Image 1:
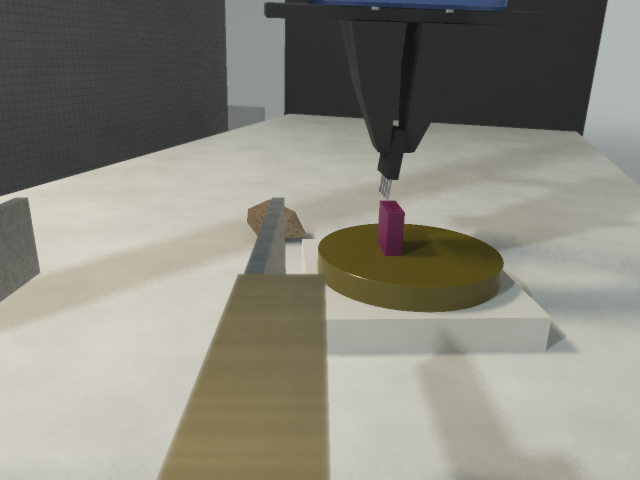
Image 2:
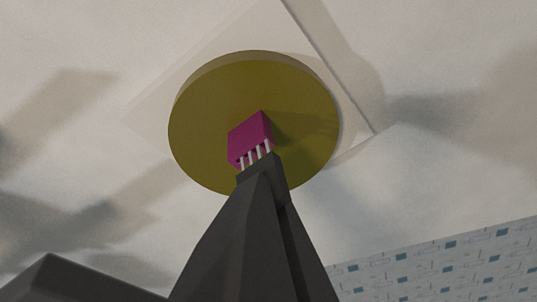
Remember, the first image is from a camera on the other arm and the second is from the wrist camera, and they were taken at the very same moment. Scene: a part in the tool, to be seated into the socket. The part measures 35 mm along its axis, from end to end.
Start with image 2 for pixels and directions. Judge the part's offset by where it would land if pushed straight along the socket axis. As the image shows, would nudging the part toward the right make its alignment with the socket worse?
Yes
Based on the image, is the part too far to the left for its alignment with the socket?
No
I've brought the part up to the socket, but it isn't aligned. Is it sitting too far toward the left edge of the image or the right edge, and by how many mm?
The right edge, 1.8 mm
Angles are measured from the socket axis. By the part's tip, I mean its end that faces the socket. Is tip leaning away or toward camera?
toward
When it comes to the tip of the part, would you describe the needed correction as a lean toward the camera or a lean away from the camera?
Away
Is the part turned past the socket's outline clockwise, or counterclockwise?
counterclockwise
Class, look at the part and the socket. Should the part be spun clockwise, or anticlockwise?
clockwise
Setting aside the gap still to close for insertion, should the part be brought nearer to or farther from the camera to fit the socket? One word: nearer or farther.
farther
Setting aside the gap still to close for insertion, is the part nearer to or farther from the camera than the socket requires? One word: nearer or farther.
nearer
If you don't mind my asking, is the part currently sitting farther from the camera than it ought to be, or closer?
closer
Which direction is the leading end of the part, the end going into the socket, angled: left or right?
left
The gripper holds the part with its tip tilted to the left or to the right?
The tip is tilted to the left.
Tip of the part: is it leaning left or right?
Left.
